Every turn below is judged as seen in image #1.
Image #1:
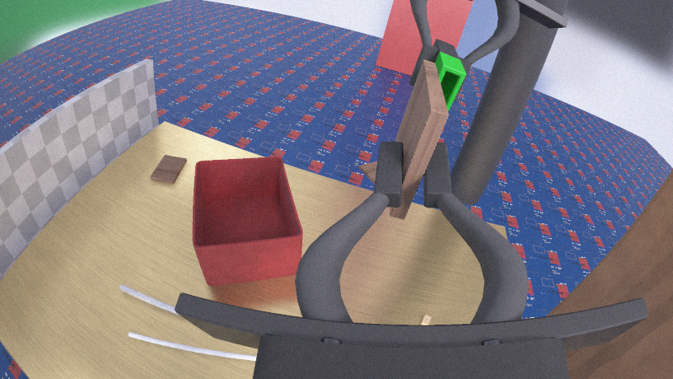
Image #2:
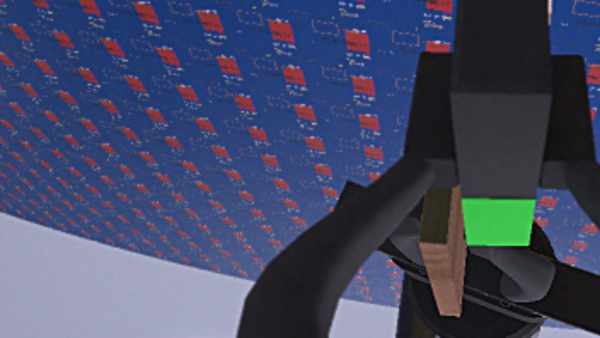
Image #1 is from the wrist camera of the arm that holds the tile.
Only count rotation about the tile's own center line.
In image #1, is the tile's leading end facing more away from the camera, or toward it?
away
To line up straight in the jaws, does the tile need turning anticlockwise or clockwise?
anticlockwise
